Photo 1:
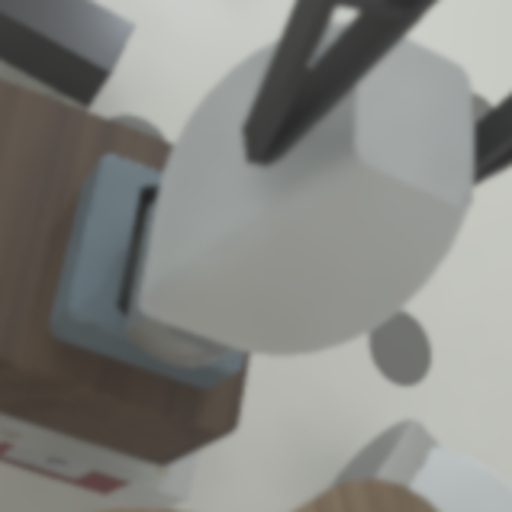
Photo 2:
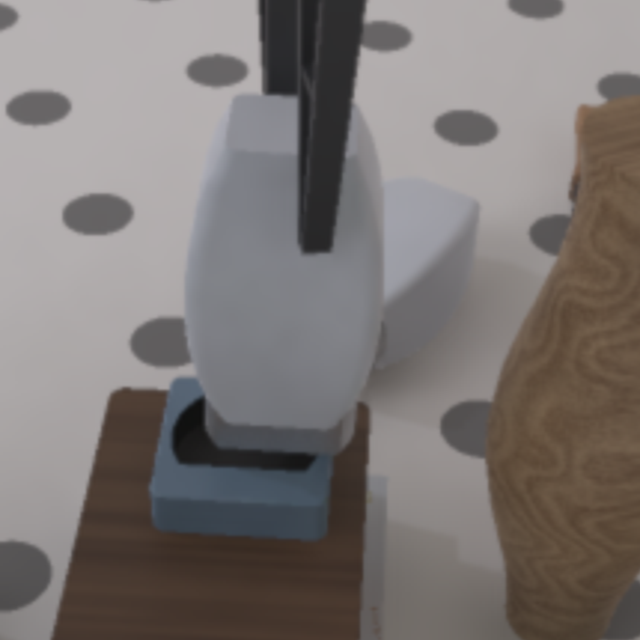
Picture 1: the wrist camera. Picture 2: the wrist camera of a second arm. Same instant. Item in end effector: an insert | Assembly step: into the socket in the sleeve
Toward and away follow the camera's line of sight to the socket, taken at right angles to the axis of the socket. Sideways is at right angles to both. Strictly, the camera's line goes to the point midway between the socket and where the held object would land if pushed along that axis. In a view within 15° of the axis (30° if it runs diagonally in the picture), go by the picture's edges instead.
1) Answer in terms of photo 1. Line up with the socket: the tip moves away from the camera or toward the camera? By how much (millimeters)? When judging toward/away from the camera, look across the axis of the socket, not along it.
away, 4.5 mm
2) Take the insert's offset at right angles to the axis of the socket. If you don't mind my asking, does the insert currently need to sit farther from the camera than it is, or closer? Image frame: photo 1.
farther
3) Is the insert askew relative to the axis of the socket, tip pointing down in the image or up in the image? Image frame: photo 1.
up
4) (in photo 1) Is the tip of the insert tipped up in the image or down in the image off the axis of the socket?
up
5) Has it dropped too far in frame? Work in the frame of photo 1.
Yes
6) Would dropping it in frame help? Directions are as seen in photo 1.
No
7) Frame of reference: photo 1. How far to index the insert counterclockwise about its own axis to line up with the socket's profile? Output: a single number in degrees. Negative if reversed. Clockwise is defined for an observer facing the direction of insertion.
-1
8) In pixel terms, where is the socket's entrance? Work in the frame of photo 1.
(172, 260)
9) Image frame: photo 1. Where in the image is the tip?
(176, 286)
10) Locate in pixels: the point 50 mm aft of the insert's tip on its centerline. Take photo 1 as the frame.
(388, 133)
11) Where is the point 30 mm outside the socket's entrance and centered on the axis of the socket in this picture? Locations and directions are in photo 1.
(268, 168)
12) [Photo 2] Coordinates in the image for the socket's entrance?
(246, 436)
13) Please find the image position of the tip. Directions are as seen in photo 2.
(280, 424)
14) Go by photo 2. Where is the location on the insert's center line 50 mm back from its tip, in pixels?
(292, 156)
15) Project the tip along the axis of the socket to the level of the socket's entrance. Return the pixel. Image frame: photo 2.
(279, 437)
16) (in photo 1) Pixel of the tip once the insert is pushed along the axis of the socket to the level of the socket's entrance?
(167, 293)
